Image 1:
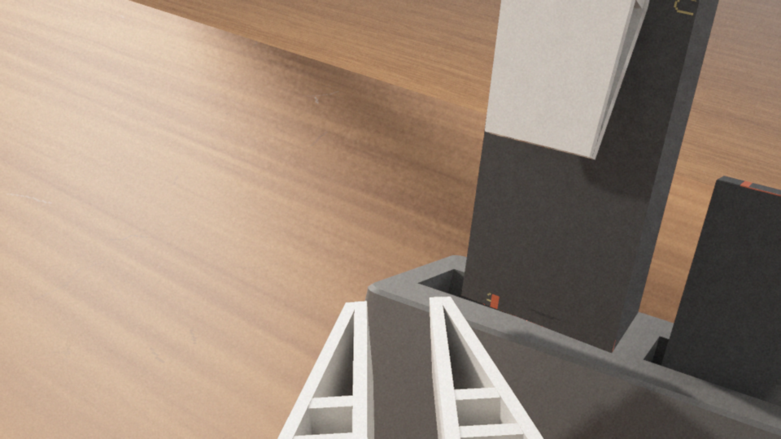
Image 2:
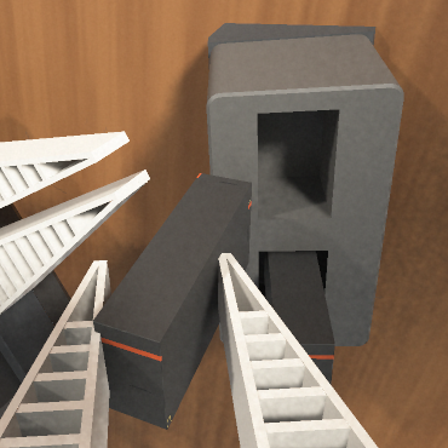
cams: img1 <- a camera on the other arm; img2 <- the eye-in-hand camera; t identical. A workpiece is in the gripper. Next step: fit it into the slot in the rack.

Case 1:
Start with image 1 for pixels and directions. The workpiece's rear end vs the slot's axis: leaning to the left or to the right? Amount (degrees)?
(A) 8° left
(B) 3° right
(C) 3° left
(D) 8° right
C
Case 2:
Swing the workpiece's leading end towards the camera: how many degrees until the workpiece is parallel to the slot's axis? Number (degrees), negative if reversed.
19
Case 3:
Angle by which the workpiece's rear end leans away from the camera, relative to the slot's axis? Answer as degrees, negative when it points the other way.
-19
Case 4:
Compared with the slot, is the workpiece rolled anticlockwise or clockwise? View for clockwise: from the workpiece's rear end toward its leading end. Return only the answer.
Clockwise
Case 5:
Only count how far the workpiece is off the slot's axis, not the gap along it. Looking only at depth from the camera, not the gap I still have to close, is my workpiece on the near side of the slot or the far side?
It's on the near side.
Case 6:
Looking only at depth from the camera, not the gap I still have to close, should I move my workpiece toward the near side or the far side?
Toward the far side.
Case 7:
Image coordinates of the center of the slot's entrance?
(511, 300)
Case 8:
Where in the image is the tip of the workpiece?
(549, 304)
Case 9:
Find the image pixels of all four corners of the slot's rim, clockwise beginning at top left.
(417, 283), (453, 268), (603, 317), (580, 338)
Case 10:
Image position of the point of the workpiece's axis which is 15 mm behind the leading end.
(566, 221)
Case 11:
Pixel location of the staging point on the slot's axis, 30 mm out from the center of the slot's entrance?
(553, 138)
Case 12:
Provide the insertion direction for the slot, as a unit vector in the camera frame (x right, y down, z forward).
[-0.22, 0.96, 0.19]
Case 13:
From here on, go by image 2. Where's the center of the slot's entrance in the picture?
(296, 168)
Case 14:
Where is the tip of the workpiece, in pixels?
(225, 219)
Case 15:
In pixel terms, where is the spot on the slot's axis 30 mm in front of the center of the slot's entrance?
(311, 243)
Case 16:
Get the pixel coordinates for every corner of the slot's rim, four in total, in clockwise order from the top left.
(257, 113), (339, 109), (330, 218), (258, 220)
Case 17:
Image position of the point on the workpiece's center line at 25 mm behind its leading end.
(187, 283)
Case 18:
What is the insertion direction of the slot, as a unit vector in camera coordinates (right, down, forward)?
[0.10, -0.55, 0.83]
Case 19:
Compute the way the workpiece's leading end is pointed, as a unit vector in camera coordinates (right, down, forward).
[0.42, -0.54, 0.73]
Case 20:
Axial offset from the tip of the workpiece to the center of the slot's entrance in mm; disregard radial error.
6.0 mm
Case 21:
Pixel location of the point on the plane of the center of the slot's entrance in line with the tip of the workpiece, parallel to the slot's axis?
(225, 206)
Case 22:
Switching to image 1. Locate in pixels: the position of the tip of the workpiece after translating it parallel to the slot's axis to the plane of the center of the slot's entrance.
(540, 339)
